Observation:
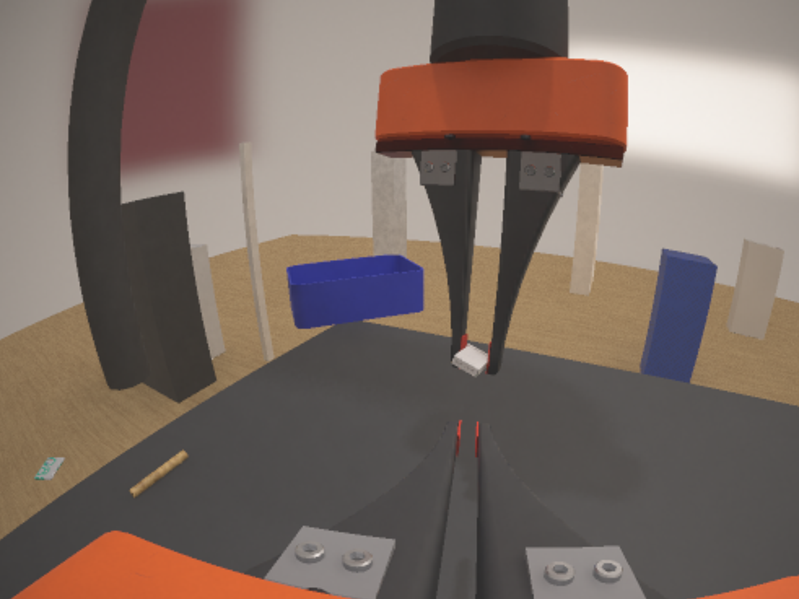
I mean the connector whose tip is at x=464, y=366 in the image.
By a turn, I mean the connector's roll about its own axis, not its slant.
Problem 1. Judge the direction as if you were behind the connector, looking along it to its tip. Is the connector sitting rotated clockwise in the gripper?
no
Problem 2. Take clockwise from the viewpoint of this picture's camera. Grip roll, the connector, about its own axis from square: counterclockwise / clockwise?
clockwise
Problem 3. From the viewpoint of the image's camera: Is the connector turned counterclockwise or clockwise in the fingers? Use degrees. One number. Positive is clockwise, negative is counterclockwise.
19
